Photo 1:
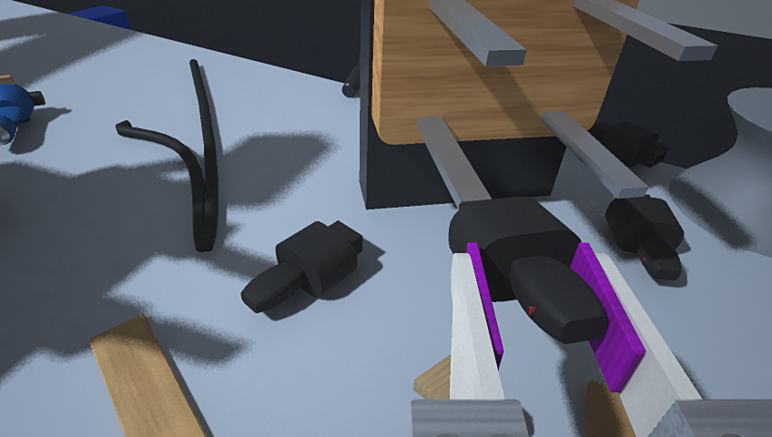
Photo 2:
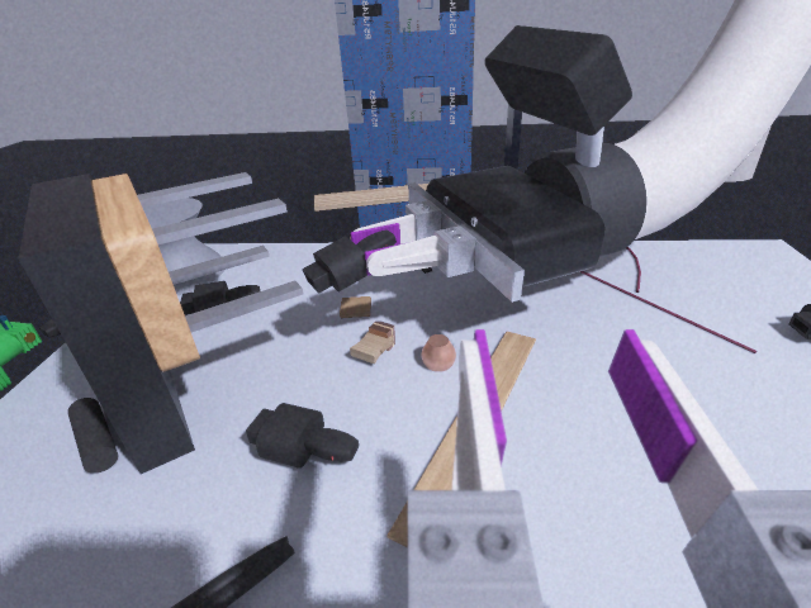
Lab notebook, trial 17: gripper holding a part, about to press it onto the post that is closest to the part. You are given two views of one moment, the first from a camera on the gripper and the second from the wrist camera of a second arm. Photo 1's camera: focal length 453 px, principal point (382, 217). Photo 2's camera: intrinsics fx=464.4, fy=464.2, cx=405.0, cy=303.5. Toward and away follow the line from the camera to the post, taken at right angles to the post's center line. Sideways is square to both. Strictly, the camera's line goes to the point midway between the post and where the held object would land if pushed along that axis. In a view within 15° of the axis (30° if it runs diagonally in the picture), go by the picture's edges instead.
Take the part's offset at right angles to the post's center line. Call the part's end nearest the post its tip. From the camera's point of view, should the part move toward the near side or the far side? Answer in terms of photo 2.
Toward the far side.

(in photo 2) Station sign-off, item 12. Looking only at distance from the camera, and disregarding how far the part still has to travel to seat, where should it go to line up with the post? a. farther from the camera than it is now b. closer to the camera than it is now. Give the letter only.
a

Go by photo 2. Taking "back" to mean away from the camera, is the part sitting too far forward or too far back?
too far forward

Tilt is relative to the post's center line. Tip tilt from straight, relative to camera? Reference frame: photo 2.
6° away from the camera.

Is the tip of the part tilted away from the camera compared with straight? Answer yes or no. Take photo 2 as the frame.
yes

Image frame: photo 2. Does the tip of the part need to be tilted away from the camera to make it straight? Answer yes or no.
no

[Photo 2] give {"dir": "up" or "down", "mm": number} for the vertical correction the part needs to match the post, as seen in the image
{"dir": "down", "mm": 1}

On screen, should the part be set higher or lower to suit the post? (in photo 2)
lower

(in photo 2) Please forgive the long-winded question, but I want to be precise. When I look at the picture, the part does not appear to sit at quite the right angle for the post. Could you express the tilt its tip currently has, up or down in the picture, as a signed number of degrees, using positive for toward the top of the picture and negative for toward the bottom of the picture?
-11°

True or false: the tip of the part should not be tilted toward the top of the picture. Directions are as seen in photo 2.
False
